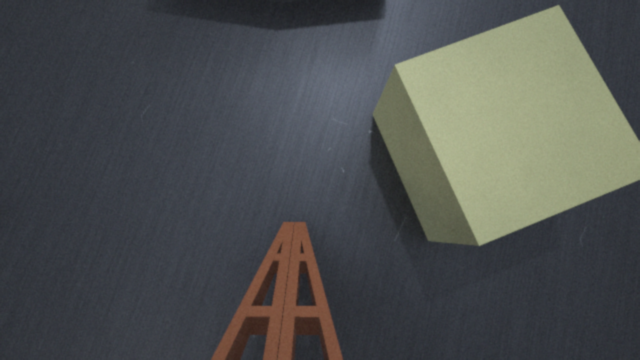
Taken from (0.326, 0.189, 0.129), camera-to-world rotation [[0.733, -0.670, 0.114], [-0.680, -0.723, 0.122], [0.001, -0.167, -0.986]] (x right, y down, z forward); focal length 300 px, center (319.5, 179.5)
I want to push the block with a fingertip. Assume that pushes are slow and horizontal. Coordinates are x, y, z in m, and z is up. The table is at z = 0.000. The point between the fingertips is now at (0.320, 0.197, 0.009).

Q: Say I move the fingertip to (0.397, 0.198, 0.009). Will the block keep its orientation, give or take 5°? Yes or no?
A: No

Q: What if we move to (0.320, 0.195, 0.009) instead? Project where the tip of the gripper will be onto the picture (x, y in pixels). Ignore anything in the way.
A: (297, 228)

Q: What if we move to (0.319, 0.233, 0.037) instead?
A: (209, 142)

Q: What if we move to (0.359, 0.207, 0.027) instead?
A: (355, 128)

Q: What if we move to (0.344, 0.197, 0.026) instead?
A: (343, 176)

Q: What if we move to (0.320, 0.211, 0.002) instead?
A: (274, 202)
